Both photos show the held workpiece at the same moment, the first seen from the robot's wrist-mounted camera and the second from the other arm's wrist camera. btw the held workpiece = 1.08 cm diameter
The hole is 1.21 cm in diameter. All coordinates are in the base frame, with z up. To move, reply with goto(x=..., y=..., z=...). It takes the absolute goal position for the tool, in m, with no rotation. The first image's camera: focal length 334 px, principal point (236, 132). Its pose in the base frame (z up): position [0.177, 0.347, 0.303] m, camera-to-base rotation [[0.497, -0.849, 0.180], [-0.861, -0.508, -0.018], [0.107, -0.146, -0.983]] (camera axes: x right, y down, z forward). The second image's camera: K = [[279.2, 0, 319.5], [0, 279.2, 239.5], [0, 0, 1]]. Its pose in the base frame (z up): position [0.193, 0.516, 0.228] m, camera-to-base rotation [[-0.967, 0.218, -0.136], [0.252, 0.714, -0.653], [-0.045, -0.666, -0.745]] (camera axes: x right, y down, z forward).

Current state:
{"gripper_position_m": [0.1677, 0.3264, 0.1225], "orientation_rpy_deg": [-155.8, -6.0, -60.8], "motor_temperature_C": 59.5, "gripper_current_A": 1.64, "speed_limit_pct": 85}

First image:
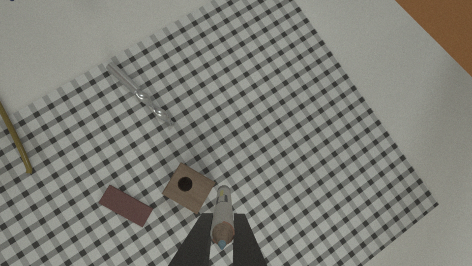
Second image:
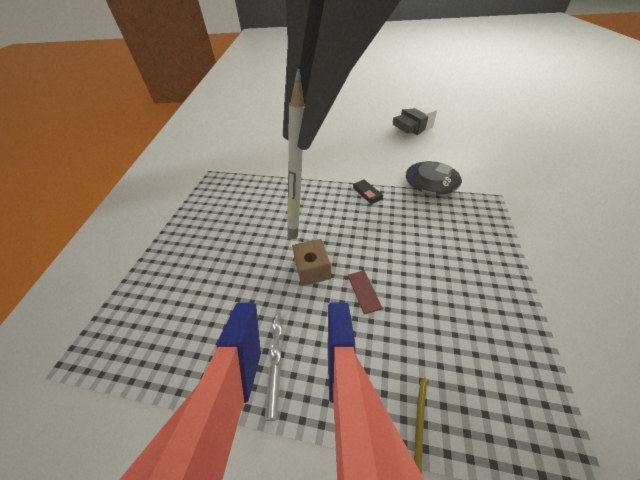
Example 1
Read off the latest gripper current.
1.64 A
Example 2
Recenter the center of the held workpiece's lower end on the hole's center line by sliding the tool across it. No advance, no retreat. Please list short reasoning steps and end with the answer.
Now at [0.1677, 0.3264, 0.1225]
Move by [-0.0106, 0.0306, 0.0000]
x: 0.1677 - 0.0106 = 0.1571
y: 0.3264 + 0.0306 = 0.3570
z: 0.1225 + 0.0000 = 0.1225
Final answer: goto(x=0.1571, y=0.3570, z=0.1225)
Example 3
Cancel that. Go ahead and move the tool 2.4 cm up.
goto(x=0.1677, y=0.3264, z=0.1465)
